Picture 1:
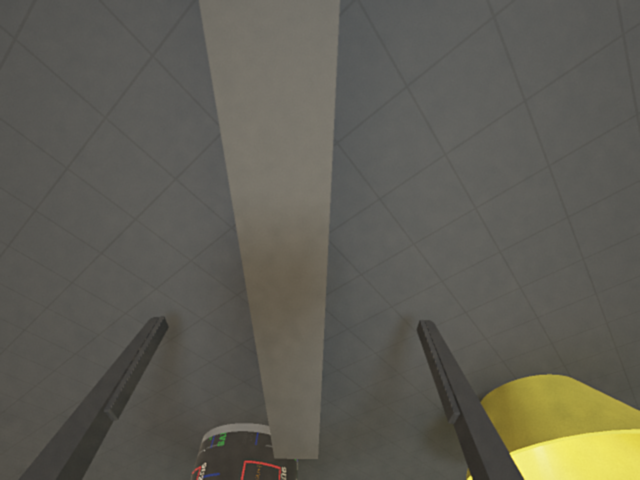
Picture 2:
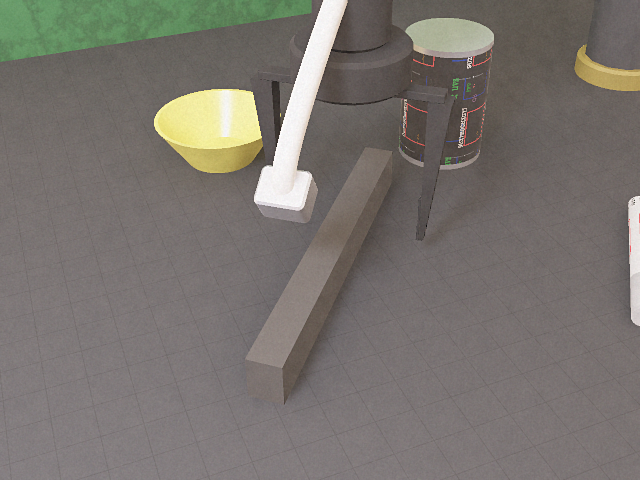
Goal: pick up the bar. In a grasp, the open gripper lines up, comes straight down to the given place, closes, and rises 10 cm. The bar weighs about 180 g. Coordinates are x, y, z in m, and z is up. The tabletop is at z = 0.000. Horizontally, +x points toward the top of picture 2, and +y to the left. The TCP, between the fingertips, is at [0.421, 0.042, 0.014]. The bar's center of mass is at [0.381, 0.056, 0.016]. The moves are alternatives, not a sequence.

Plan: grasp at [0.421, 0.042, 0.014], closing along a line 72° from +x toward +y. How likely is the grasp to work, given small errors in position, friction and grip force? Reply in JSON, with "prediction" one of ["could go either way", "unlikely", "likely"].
{"prediction": "likely"}

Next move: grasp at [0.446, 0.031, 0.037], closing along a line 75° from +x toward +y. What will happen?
The fingers miss it, and close on air.

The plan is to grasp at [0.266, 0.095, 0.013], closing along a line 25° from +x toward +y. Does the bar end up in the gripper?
No
